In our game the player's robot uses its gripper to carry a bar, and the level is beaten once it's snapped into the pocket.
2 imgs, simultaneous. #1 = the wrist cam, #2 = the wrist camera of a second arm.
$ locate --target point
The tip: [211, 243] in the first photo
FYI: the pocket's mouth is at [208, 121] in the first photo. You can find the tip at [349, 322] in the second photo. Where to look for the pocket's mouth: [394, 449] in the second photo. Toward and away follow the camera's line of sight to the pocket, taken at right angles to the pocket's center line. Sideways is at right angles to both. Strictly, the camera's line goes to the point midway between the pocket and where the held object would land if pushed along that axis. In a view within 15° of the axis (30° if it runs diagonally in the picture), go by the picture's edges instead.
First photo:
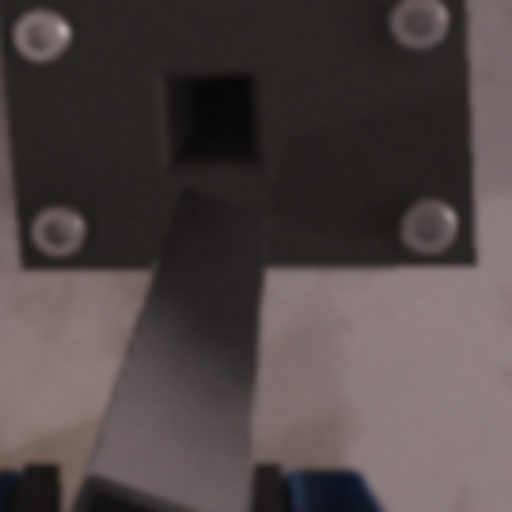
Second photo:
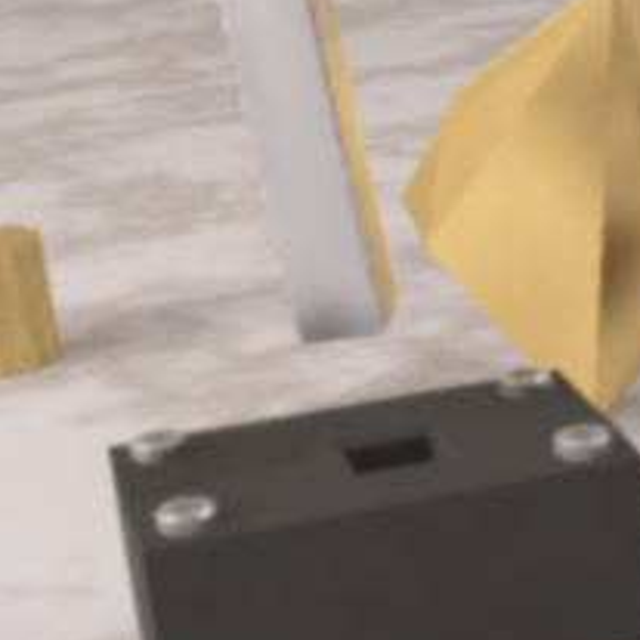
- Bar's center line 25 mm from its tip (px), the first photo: [194, 324]

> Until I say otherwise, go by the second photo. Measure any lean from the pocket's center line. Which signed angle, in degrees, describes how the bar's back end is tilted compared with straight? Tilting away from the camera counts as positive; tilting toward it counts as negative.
-5°

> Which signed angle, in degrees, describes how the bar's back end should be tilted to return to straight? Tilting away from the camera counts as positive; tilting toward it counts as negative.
+5°
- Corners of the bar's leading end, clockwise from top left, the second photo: [315, 309], [399, 300], [384, 335], [298, 344]
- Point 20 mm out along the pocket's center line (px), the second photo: [373, 277]
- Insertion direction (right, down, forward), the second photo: [0.07, 0.93, 0.36]

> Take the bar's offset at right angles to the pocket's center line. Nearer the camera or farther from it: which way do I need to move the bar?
Nearer the camera.

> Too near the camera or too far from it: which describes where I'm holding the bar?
Too far from it.
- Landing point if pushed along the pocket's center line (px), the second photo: [362, 423]
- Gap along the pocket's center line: 1.24 cm
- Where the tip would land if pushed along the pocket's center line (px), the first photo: [227, 206]
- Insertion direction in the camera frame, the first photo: [0.14, -0.15, 0.98]

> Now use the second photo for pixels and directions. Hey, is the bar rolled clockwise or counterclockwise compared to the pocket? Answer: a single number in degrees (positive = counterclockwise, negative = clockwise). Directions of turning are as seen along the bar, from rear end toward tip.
-23

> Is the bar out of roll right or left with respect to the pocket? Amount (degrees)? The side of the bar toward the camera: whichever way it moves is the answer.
23° left

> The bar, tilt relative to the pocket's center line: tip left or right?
Right
